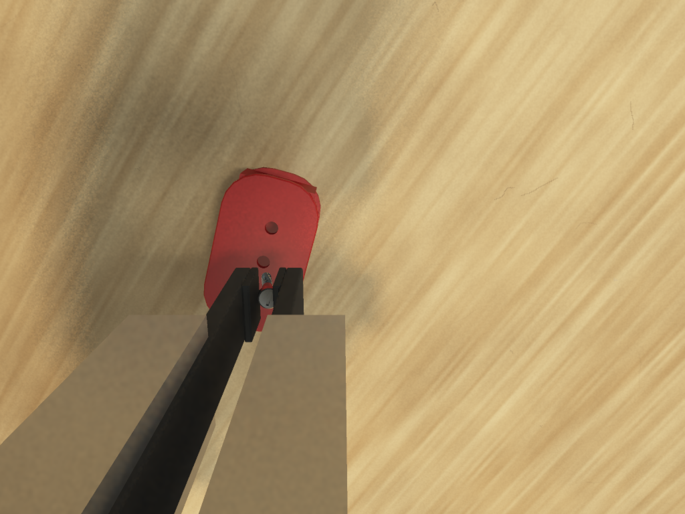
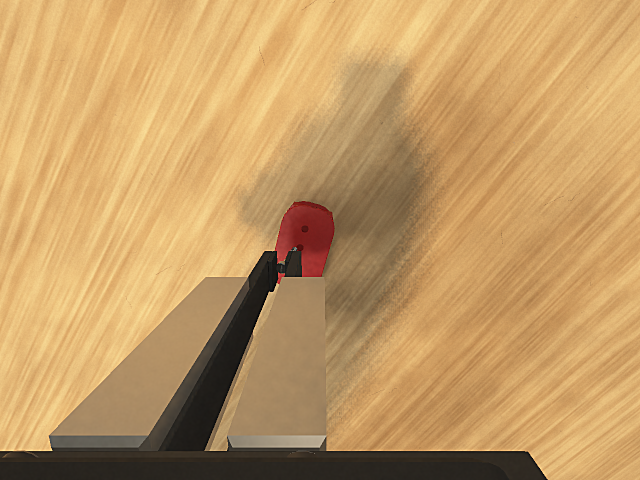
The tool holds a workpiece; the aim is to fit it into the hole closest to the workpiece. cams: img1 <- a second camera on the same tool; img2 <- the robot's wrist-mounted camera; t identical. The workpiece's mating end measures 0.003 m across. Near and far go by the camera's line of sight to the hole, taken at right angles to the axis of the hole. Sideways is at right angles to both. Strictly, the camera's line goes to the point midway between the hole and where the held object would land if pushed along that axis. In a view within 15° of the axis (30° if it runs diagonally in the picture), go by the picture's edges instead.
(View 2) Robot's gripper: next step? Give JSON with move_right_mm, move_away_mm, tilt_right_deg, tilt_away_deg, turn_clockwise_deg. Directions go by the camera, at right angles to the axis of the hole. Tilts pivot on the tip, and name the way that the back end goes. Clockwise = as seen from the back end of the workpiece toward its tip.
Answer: {"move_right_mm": 2.6, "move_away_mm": 1.2, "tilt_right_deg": 8, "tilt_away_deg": -8, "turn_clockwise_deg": 0}

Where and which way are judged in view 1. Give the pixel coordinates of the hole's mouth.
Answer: (263, 262)

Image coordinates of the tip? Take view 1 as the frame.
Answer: (266, 276)

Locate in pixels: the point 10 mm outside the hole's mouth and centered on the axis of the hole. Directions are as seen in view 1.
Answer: (258, 272)

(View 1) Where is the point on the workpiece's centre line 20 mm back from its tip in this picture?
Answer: (268, 294)

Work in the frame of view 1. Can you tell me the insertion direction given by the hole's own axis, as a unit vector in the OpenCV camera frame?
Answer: [0.00, -0.29, 0.96]

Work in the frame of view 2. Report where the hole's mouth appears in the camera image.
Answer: (300, 247)

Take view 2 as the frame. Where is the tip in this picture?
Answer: (294, 249)

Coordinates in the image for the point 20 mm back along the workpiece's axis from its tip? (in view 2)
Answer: (284, 265)

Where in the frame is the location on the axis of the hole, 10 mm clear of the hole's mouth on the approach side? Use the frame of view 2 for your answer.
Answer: (298, 253)

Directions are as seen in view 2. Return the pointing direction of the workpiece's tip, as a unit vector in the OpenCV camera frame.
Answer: [0.17, -0.37, 0.91]

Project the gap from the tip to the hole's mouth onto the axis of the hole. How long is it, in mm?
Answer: 8.8 mm

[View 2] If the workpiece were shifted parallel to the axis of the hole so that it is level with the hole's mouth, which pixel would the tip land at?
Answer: (296, 244)

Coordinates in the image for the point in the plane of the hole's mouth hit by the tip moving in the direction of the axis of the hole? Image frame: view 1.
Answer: (270, 267)
